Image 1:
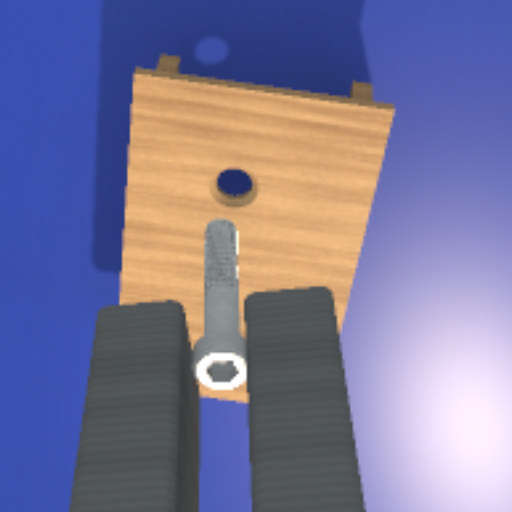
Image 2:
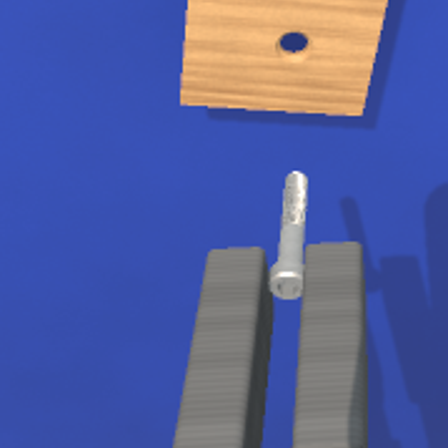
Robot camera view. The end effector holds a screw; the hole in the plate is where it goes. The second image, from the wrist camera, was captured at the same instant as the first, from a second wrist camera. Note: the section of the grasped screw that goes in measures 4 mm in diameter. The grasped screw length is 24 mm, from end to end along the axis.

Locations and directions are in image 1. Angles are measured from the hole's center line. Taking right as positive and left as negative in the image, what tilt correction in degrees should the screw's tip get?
6°

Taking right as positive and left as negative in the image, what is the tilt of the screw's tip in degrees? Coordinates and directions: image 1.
-6°

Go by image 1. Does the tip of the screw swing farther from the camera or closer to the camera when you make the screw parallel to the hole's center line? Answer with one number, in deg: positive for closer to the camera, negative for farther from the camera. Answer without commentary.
-1

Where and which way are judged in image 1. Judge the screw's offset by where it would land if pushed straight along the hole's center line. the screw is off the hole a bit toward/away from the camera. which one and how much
toward, 10 mm

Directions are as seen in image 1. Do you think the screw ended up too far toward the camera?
Yes
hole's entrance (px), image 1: (233, 187)
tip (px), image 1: (221, 230)
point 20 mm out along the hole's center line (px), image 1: (221, 265)
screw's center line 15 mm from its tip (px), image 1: (221, 310)
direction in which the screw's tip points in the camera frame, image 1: [0.01, -0.62, 0.79]
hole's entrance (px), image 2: (294, 47)
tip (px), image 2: (296, 179)
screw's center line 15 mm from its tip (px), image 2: (291, 242)
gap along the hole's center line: 26 mm
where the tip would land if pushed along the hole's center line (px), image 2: (291, 87)
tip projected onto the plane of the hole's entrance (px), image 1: (237, 128)
